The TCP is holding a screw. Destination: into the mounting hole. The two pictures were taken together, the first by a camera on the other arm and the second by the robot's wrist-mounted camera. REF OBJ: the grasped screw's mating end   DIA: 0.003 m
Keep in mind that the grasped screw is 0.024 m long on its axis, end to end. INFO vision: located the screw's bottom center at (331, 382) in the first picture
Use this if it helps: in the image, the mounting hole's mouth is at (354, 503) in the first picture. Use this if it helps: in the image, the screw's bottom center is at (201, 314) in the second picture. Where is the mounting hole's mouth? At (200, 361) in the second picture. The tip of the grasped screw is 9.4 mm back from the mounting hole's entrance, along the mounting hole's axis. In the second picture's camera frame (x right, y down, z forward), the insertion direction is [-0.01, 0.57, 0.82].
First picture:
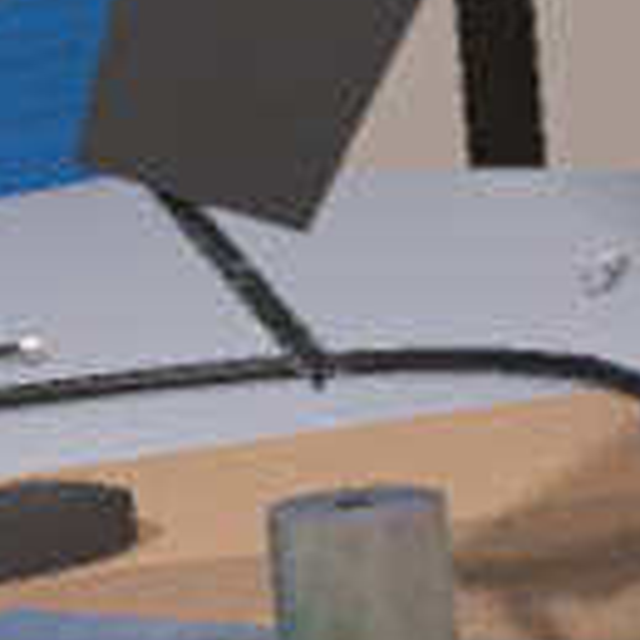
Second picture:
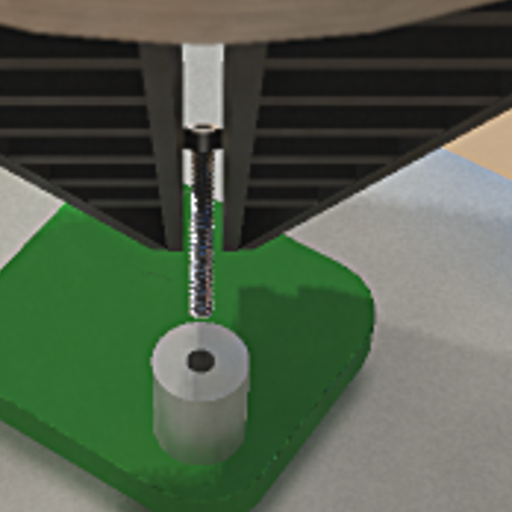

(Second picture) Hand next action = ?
Swing the screw's tail end 33 degrees toward the camera, pivoting on its bottom. Move the screw 0.0008 m toward the camera. Then guide it straight in.
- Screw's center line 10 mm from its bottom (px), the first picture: (244, 280)
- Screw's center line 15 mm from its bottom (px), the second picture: (202, 201)
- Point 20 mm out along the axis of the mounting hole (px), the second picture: (201, 267)
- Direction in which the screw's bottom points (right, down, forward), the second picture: [-0.01, 0.93, 0.38]
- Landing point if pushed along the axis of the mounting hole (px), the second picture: (200, 356)
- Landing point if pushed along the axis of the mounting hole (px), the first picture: (343, 504)
